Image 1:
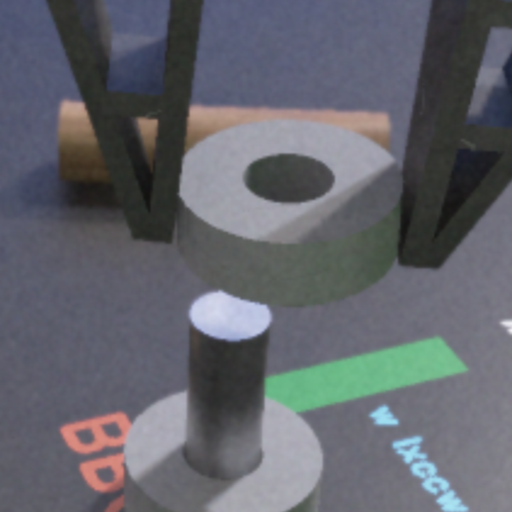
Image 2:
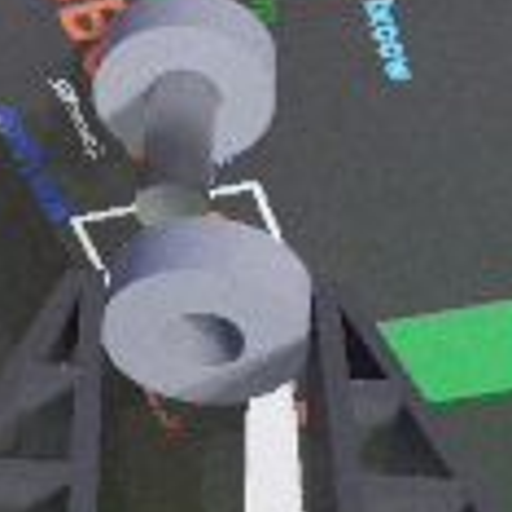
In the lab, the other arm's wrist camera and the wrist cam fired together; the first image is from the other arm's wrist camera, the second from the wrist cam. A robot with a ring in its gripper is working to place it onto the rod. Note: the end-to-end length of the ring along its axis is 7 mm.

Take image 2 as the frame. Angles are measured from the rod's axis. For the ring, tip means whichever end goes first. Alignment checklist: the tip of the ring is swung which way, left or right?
right
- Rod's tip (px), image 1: [230, 315]
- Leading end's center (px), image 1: [286, 241]
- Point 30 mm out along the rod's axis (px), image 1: [246, 18]
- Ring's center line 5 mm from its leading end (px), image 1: [288, 194]
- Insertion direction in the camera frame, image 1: [0.02, 0.84, 0.54]
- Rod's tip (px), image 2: [171, 209]
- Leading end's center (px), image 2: [211, 285]
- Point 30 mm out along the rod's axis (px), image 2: [144, 459]
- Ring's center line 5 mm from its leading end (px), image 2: [205, 326]
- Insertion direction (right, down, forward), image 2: [0.10, -0.72, 0.69]
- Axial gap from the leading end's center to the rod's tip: 8.7 mm
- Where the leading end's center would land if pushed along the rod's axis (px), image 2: [216, 219]
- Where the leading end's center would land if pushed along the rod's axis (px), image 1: [280, 321]
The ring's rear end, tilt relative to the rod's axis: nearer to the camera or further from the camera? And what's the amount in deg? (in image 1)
Nearer, 1 degree
